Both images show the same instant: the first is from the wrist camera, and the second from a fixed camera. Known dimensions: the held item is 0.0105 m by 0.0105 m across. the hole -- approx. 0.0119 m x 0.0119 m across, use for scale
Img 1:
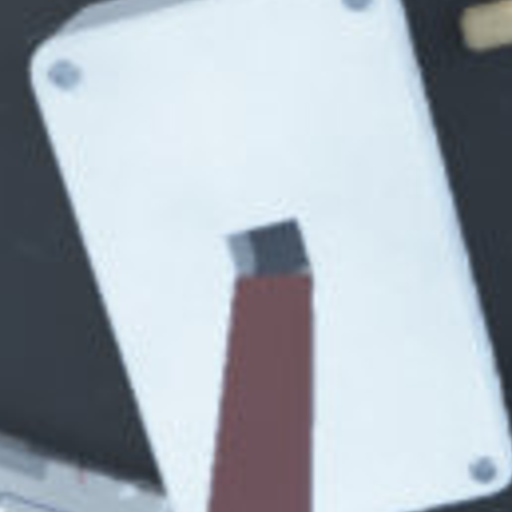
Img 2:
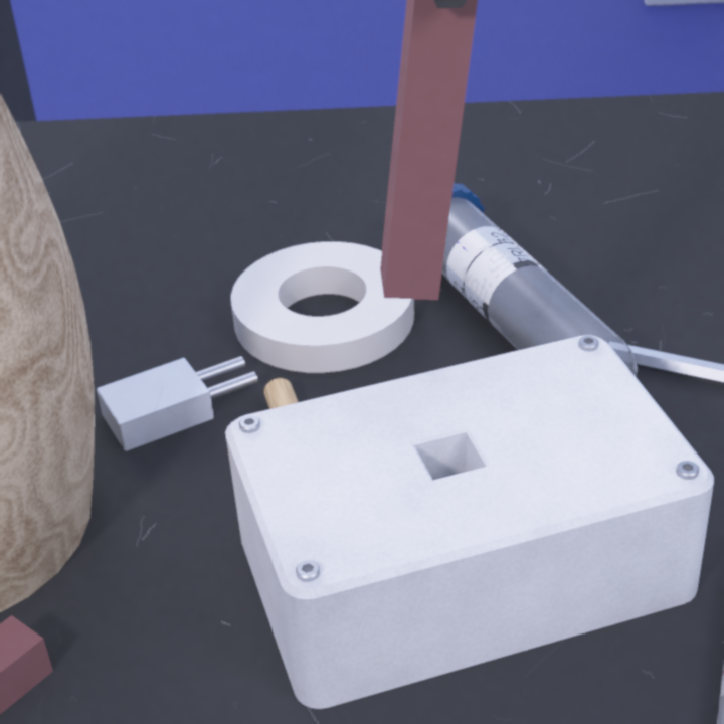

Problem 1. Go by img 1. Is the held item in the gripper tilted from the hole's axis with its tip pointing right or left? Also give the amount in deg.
3° left
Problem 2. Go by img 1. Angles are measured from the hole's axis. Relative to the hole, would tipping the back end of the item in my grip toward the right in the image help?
No
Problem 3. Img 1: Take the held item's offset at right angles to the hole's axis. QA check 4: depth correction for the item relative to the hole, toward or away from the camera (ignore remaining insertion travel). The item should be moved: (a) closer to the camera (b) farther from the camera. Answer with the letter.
b
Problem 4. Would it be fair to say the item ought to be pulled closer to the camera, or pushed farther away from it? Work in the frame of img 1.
pushed
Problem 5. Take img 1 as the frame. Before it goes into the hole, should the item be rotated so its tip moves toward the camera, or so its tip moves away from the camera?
It should be rotated so its tip moves away from the camera.
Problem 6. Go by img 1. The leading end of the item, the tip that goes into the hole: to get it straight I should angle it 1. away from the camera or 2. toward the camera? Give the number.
1
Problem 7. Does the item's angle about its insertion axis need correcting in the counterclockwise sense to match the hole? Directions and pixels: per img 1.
Yes.
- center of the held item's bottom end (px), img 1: (275, 310)
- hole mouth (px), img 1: (271, 262)
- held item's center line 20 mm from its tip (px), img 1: (270, 387)
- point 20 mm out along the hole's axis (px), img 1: (262, 305)
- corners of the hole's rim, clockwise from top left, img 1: (225, 236), (297, 218), (317, 287), (246, 305)
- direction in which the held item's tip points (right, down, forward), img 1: [0.01, -0.40, 0.92]
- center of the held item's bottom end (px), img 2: (408, 284)
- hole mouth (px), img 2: (449, 453)
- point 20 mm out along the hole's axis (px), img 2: (448, 379)
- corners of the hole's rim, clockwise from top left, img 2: (413, 443), (466, 430), (486, 464), (433, 478)
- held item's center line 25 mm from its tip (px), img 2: (422, 168)
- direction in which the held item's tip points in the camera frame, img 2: [-0.08, 0.81, 0.58]
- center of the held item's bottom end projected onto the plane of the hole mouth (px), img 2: (414, 446)
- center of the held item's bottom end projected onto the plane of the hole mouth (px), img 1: (291, 218)
